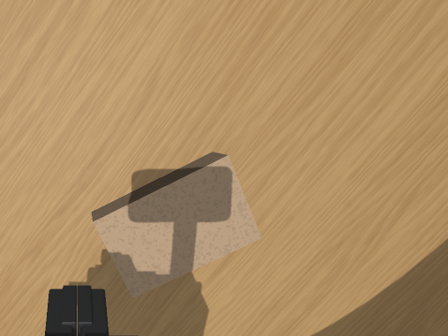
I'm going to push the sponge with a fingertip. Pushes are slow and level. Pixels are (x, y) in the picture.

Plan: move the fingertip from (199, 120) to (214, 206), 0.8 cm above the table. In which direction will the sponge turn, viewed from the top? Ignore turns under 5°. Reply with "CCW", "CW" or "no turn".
CW
